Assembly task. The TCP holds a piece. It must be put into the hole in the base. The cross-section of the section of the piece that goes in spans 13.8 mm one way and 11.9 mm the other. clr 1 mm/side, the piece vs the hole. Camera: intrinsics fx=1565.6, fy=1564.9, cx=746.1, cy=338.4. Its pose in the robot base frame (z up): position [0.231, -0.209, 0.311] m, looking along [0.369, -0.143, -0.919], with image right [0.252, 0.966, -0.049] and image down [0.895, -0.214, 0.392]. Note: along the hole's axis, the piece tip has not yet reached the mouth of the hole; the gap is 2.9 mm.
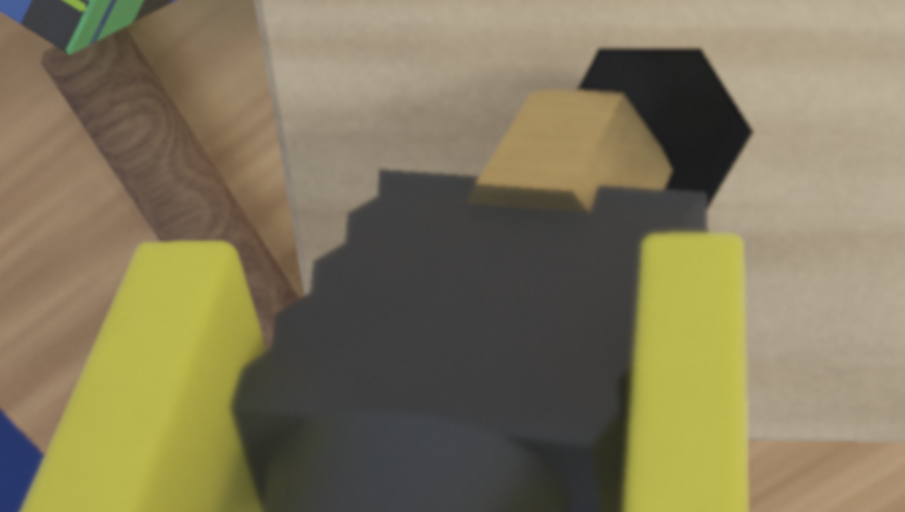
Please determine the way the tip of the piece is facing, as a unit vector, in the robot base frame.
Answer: [-0.21, 0.20, -0.96]

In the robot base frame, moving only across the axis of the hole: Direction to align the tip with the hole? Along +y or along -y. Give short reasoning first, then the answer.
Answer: Move right ≈ 4.1 mm, along [0.55, 0.83, -0.03]
Move to the far side ≈ -1.3 mm, along [0.83, -0.55, -0.09]
y: 4.1 × 0.83 + -1.3 × -0.55 = 4.1 mm
Answer: +y

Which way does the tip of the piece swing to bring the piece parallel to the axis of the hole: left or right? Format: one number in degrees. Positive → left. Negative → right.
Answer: 5

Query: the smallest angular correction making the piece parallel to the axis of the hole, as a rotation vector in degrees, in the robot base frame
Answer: [-11, -7, 1]

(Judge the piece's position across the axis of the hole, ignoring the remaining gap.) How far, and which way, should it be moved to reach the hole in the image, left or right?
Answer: 4.1 mm right

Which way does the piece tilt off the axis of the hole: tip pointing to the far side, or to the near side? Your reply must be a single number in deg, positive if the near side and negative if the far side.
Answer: 12

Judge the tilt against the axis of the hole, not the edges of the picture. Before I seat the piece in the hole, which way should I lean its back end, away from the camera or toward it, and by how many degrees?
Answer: Toward the camera, by 12 degrees.
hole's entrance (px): (653, 131)
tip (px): (594, 143)
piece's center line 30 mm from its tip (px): (468, 385)
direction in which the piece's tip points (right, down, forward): [0.19, -0.61, 0.77]
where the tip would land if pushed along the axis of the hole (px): (599, 129)
